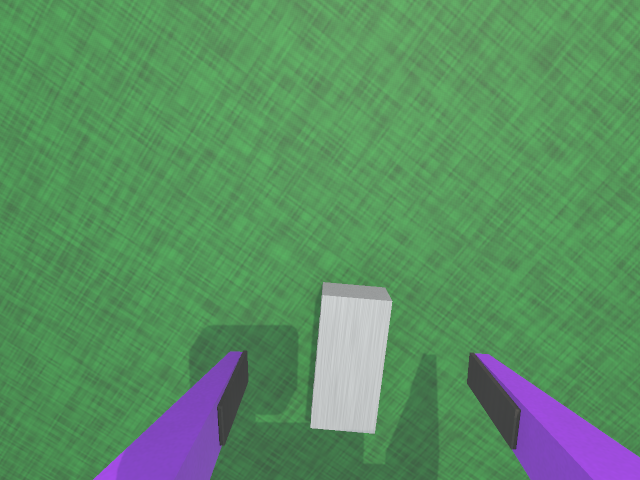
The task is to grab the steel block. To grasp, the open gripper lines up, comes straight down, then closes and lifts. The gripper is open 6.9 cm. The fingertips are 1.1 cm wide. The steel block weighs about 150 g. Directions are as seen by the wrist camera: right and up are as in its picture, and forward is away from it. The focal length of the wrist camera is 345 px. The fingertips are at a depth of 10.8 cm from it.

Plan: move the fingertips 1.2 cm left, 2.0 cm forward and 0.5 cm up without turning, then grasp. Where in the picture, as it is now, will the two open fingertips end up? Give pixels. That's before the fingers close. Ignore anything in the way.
[226, 333] and [412, 334]

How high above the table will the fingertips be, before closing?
1.0 cm

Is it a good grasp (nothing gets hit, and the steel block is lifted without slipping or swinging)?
Yes.

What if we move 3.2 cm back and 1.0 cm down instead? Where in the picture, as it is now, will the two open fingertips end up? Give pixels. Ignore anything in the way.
[218, 461] and [530, 466]

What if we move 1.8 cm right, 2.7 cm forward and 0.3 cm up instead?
[308, 333] and [484, 334]

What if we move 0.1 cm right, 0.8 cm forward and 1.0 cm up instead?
[255, 326] and [460, 328]

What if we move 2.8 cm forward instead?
[262, 340] and [437, 341]

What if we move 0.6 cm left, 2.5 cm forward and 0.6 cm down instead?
[247, 356] and [425, 357]
